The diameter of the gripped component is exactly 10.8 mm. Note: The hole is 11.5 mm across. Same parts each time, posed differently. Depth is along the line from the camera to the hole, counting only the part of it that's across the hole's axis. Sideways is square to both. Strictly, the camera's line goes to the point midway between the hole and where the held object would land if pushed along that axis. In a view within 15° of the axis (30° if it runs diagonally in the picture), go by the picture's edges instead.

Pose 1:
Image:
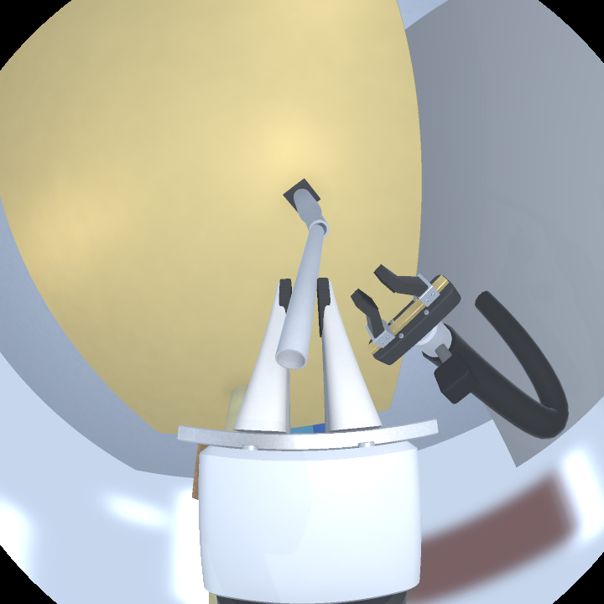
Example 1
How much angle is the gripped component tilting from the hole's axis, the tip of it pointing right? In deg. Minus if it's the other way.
11.9
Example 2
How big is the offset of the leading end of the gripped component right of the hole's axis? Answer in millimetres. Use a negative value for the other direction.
-2.3
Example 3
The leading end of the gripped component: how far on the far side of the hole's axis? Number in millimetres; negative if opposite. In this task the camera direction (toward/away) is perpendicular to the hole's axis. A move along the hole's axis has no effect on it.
-1.2
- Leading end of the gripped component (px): [316, 231]
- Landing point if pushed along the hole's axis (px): [315, 229]
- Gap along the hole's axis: 4.9 mm

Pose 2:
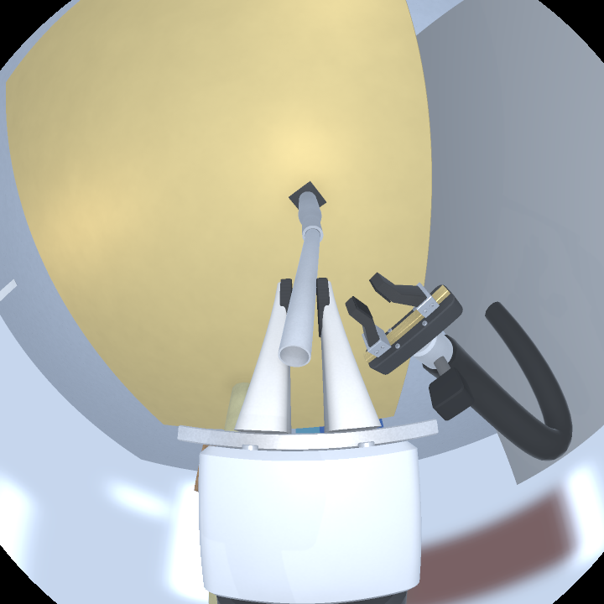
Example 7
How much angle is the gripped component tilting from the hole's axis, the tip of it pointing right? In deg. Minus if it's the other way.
5.3
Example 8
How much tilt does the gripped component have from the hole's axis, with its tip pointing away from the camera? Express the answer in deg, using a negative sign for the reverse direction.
0.8
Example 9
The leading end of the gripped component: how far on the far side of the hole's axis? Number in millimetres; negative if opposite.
-0.3
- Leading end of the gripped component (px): [312, 235]
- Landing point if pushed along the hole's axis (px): [312, 235]
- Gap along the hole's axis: 1.2 mm
